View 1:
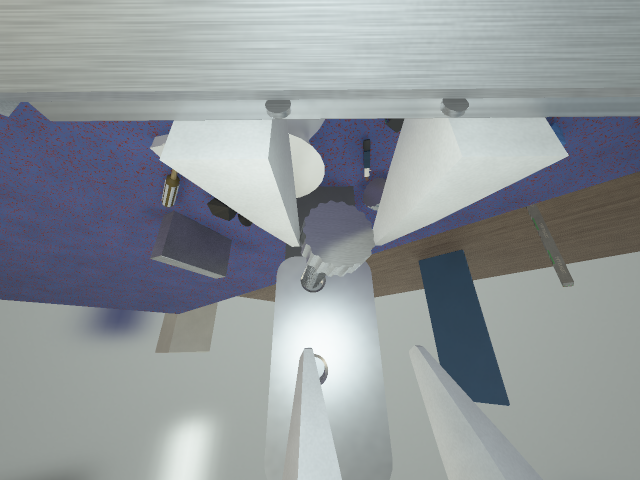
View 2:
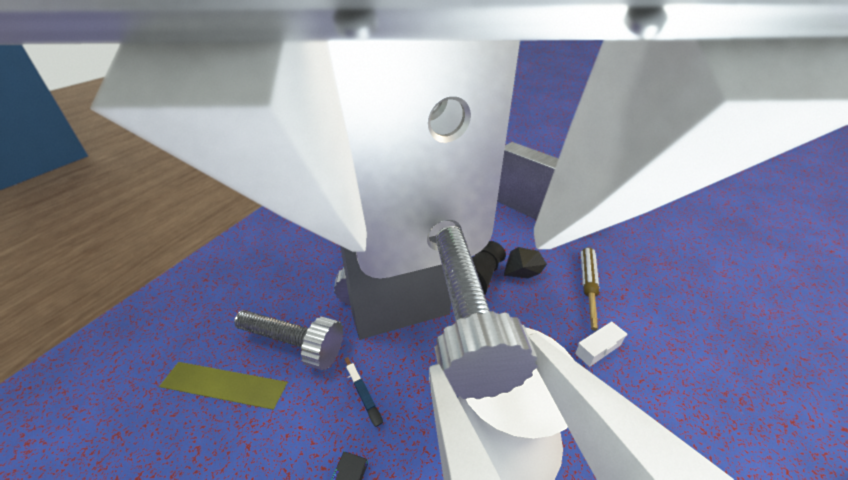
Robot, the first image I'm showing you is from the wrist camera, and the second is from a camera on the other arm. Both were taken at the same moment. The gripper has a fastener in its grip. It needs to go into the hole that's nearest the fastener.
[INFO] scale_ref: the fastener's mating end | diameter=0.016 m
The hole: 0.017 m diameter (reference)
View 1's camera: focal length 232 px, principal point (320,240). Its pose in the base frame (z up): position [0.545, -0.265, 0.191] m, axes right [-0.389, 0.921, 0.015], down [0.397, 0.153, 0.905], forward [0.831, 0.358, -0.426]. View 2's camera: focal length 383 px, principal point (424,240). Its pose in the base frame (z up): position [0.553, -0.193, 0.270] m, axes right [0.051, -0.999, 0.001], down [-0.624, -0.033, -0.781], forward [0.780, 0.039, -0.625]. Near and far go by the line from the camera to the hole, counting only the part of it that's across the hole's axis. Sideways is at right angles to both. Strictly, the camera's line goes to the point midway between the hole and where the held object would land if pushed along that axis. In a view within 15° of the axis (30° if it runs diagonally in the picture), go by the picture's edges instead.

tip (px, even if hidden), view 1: (310,279)
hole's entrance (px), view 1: (313,280)
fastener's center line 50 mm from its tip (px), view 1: (324,257)
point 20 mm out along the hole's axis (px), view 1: (312,272)
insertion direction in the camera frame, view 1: [0.00, 0.43, 0.90]
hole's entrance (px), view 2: (444,235)
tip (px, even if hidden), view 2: (449,236)
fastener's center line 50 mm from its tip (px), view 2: (469,305)
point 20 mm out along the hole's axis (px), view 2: (459,258)
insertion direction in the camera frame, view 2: [-0.34, -0.59, 0.73]
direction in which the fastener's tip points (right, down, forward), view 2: [-0.13, -0.63, 0.76]
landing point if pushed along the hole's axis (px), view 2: (448,234)
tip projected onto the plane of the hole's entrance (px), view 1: (310,280)
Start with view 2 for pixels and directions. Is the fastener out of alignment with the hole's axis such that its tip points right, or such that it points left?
right
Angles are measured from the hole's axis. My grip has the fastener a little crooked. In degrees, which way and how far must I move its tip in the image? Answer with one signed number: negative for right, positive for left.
11°
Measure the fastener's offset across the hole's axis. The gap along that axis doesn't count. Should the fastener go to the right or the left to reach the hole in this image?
The left
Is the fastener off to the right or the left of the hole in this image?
The right
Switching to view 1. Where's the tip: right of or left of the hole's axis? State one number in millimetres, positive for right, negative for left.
-2.2
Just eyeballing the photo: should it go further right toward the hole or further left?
It should go further right.
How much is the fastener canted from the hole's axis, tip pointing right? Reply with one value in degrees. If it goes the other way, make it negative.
-12
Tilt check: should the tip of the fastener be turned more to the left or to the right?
right
